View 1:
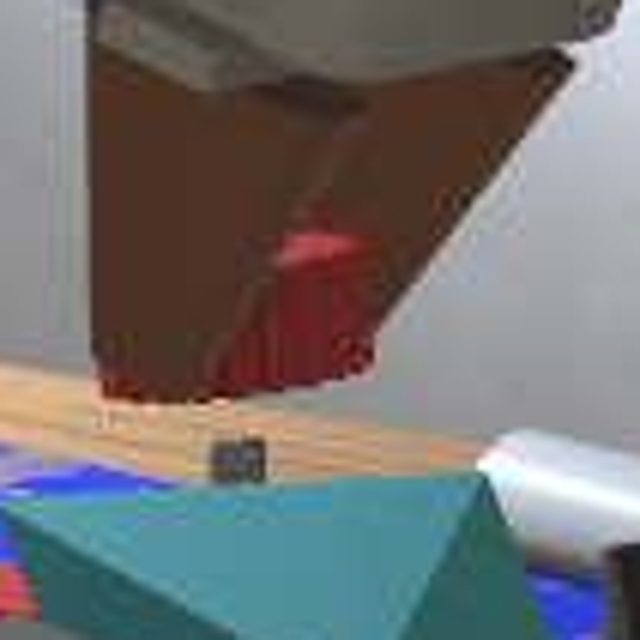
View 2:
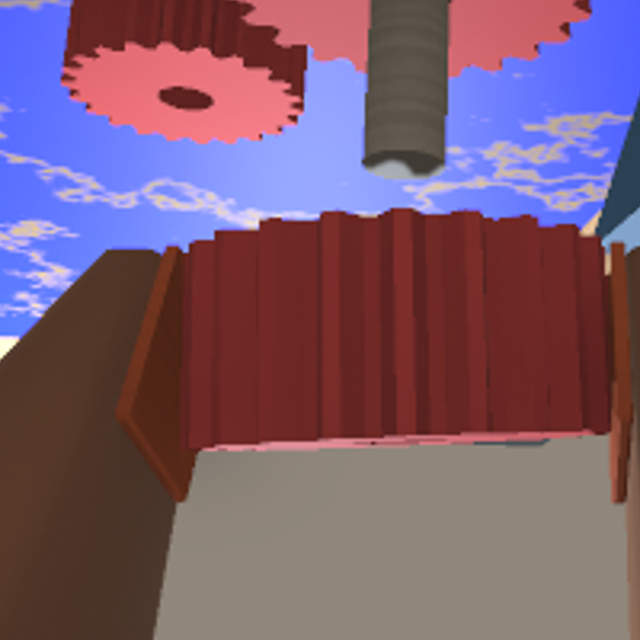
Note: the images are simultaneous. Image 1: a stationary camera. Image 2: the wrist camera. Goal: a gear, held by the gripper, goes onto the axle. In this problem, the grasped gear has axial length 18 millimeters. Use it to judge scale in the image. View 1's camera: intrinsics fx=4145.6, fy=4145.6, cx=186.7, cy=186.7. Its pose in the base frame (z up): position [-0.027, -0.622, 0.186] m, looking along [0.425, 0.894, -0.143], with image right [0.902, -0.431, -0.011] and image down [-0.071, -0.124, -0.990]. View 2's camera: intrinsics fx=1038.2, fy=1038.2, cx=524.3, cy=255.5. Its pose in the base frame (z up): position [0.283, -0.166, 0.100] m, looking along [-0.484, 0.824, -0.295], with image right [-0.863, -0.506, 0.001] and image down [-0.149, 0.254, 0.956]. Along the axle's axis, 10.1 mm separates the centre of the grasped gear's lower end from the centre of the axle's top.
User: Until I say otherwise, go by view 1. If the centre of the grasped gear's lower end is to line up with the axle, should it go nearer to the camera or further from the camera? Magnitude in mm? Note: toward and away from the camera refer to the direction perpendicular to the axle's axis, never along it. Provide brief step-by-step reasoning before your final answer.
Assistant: View 1: leading end at (237, 377), axle at (236, 442)
View 2: leading end at (400, 257), axle at (404, 165)
Let g be the gap along the axis, d the offset away from view 1's camera, and s the offset to the right in view 1
s ≈ 0.3 mm
In view 1 it looks 9.8 mm out along the axis: 0.98 g + 0.2 d = 9.8
In view 2 it looks -0.1 mm across the axis (right is positive): -0.76 d - 0.65 s = -0.1
Solving: g = 10.0 mm, d = -0.1 mm
Final answer: 0.1 mm further
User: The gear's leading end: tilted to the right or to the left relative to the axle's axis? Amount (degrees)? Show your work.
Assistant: Leading end at (237, 377)
10 mm back along its center line: (229, 311)
If it were straight, that would be at (237, 311)
The difference has a component of 7.3 px to the left
At about 6.69 px/mm, that's 7.3 / 6.69 = 1.1 mm
Its back end leans asin(1.1 / 10) = 6° that way, so its leading end points to the right
Final answer: 6 degrees right
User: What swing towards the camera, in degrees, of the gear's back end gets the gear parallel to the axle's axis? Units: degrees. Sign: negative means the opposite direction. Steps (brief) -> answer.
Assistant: If it were straight, the gear would be seen about 79° from end-on
It's seen about 81° from end-on
Its back end leans 81 - 79 = 2° further from the camera, so its leading end points nearer to the camera
Final answer: 2
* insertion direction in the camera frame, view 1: [0.01, 0.99, 0.14]
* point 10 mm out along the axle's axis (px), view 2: (400, 257)
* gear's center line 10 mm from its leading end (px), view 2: (401, 356)
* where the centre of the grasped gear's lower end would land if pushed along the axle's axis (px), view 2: (403, 164)
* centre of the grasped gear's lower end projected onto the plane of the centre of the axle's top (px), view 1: (238, 443)
